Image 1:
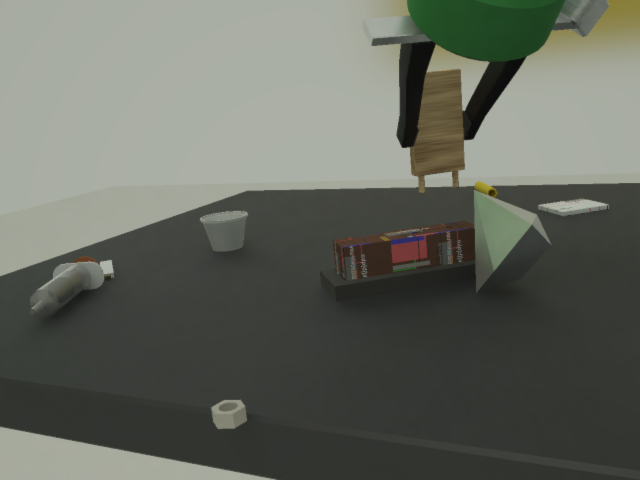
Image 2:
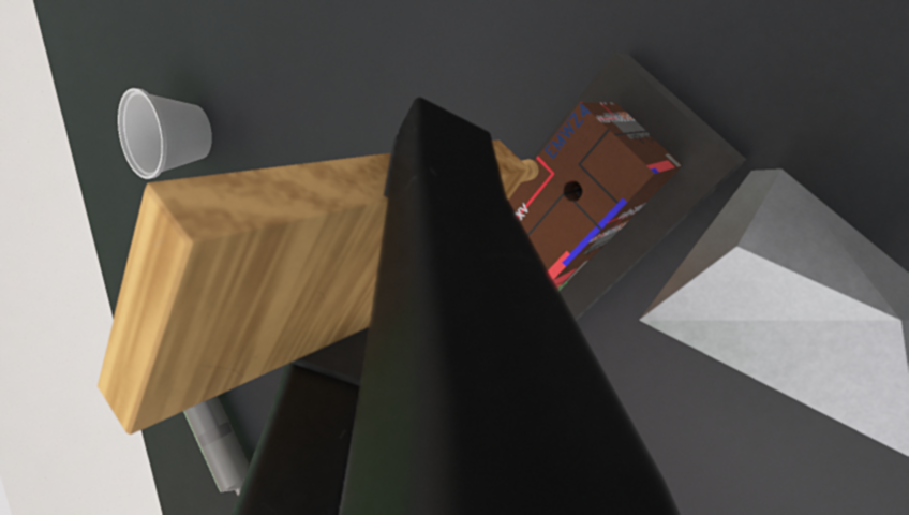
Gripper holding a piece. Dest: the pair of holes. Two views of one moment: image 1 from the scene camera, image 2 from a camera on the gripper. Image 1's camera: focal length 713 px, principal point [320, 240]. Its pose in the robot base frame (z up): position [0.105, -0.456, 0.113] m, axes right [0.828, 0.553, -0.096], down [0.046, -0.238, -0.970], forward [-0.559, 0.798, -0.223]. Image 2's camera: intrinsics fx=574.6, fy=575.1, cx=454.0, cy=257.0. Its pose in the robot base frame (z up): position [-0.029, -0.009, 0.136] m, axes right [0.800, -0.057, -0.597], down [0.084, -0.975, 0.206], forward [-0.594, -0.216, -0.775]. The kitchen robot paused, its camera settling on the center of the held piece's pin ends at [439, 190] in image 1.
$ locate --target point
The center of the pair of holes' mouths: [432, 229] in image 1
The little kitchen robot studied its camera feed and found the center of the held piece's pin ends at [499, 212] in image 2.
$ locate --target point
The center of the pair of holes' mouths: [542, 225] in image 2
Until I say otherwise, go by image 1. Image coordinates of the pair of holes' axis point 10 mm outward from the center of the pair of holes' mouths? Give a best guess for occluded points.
[431, 215]
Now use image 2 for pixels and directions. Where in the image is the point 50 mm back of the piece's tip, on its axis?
[321, 268]
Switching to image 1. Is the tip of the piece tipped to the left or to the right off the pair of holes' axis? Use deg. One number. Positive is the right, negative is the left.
0
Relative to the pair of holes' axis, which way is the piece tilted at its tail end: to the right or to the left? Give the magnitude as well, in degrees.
0°
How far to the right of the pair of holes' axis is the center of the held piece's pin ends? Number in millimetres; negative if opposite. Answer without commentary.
6.2
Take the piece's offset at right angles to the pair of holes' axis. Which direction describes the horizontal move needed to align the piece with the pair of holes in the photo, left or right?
Left
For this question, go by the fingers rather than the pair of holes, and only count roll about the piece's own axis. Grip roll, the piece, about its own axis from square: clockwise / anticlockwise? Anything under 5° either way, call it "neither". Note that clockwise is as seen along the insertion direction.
neither
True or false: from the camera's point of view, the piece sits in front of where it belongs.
False
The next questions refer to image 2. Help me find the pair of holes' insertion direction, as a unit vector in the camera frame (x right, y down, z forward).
[0.60, -0.21, 0.78]
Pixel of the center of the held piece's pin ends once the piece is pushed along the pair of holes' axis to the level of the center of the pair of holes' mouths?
[554, 197]
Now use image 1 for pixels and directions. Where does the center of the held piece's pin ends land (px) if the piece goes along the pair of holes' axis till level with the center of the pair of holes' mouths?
[441, 227]
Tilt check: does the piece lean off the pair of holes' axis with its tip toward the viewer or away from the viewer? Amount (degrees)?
away, 1°
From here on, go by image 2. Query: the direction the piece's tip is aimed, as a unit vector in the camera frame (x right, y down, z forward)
[0.58, -0.22, 0.78]
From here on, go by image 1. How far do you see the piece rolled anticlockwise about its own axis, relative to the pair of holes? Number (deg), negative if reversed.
2
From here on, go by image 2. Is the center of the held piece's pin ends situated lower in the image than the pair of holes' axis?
no
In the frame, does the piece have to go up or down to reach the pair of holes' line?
It has to go down in the frame.
